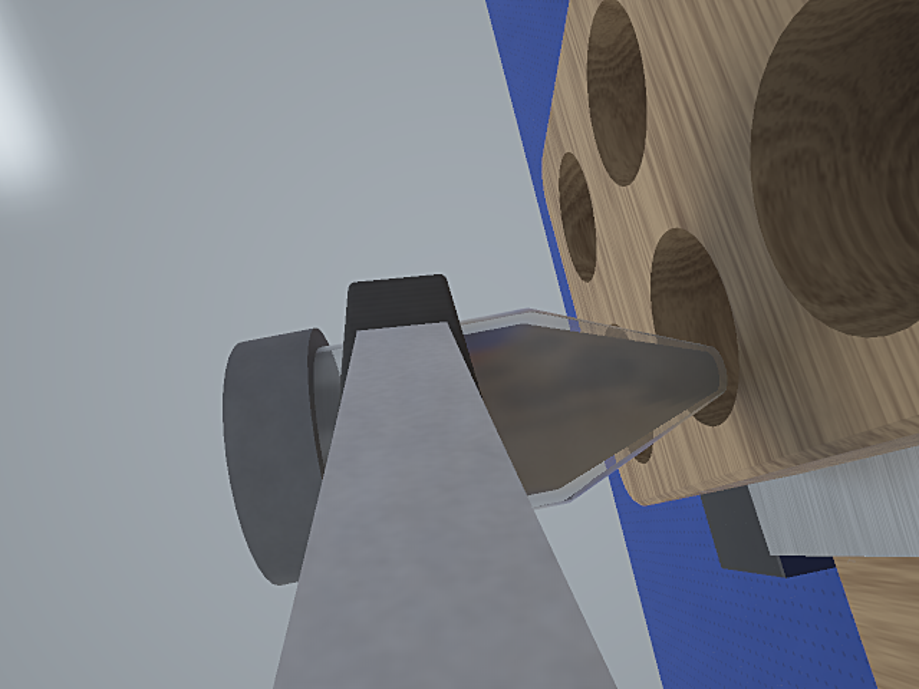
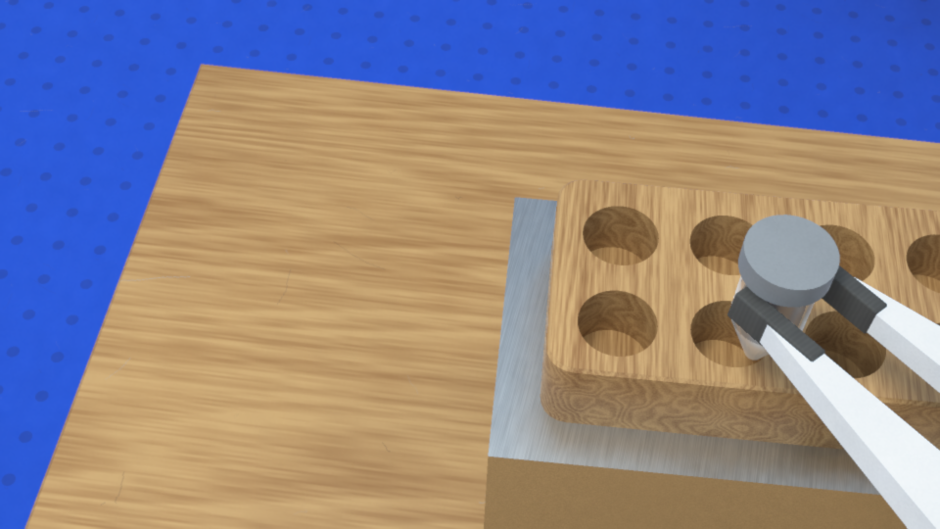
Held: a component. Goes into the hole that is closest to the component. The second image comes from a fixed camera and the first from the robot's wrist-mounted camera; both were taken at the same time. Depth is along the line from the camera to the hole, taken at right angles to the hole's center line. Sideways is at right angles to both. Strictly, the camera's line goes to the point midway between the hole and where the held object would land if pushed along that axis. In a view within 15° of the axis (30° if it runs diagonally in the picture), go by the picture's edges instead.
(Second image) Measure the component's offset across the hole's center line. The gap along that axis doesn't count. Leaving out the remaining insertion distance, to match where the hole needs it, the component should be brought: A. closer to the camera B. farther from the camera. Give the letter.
B

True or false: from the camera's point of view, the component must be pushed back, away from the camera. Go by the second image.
True

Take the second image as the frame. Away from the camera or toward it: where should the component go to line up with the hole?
Away from it

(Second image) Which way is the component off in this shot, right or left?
It's off to the right.

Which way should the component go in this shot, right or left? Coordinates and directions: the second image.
It should go left.

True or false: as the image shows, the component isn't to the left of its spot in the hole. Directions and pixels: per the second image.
True
